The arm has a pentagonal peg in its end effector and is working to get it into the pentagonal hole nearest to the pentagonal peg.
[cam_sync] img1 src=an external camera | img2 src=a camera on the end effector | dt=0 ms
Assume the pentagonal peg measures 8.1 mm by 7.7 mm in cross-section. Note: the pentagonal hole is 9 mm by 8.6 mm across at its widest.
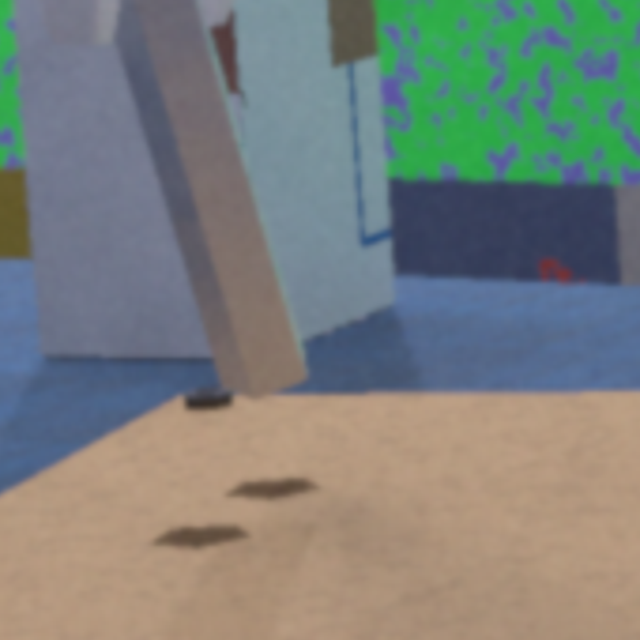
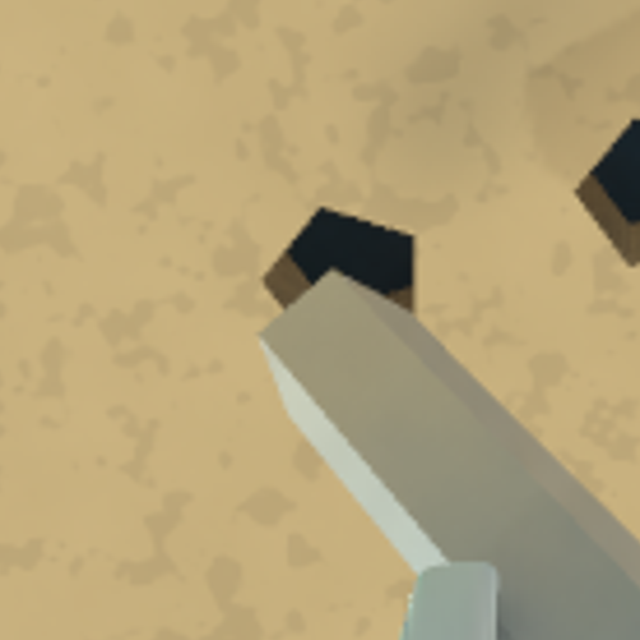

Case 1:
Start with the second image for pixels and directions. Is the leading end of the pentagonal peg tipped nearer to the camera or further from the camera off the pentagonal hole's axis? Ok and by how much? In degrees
8° further

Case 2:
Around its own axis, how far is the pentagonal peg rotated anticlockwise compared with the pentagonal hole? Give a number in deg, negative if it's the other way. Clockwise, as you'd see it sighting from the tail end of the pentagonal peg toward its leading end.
-17

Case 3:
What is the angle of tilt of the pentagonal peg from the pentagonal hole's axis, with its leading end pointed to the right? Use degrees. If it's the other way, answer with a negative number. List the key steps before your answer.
Leading end at (334, 346)
30 mm back along its center line: (531, 564)
If it were straight, that would be at (264, 624)
The difference has a component of 245.4 px to the right
At about 23.18 px/mm, that's 245.4 / 23.18 = 10.6 mm
Its tail end leans asin(10.6 / 30) = 21° that way, so its leading end points to the left
So: -21

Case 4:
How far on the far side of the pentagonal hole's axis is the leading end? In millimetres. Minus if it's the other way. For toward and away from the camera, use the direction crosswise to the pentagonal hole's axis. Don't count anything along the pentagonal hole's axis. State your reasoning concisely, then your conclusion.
The second image: leading end at (334, 346), pentagonal hole at (346, 281)
The first image: leading end at (268, 374), pentagonal hole at (273, 488)
Let g be the gap along the axis, d the offset away from the second image's camera, and s the offset to the right in the second image
s ≈ 0.2 mm
In the second image it looks 3.4 mm out along the axis: 0.39 g + 0.92 d = 3.4
In the first image it looks 10.2 mm out along the axis: 0.98 g + 0.16 d - 0.13 s = 10.2
Solving: g = 10.6 mm, d = -0.8 mm
So: -0.8

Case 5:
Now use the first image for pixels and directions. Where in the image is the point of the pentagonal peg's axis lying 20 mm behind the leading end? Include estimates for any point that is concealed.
(210, 183)

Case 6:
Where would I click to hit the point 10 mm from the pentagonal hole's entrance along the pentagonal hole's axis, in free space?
(265, 380)

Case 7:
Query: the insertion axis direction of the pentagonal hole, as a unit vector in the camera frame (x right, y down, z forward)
[0.05, 0.99, 0.13]

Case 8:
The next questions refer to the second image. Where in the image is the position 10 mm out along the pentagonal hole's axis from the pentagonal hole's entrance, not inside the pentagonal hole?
(328, 353)

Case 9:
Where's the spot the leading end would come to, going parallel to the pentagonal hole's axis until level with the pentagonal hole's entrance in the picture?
(353, 270)

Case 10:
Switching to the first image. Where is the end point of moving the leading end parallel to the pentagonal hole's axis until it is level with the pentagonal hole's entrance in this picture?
(276, 490)
